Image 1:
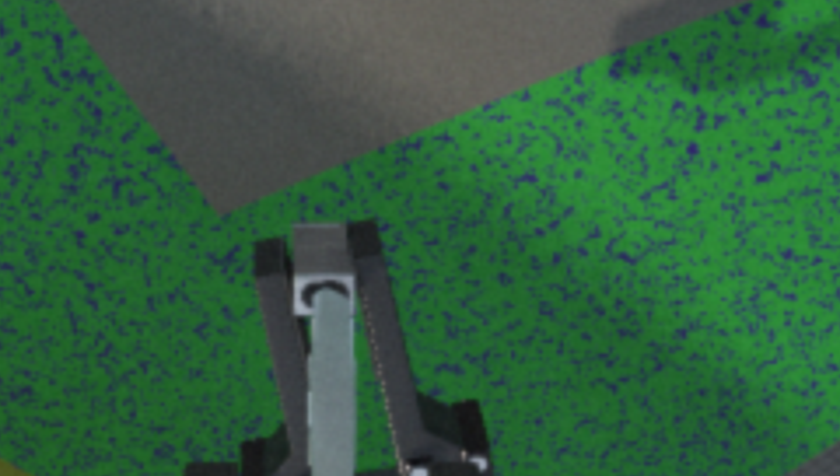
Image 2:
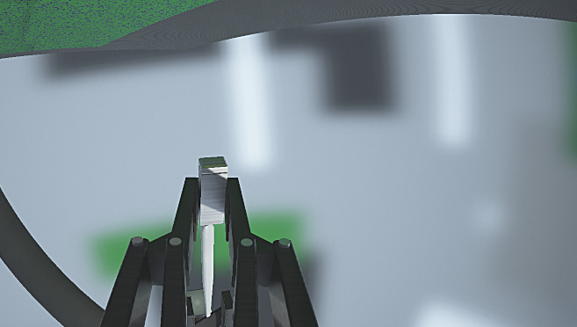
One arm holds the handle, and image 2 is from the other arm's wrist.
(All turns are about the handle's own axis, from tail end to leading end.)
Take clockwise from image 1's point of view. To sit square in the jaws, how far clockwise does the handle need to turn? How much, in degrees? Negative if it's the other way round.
-25

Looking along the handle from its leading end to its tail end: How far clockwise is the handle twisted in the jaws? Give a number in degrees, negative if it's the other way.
-25

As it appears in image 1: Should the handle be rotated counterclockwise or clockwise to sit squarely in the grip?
Counterclockwise
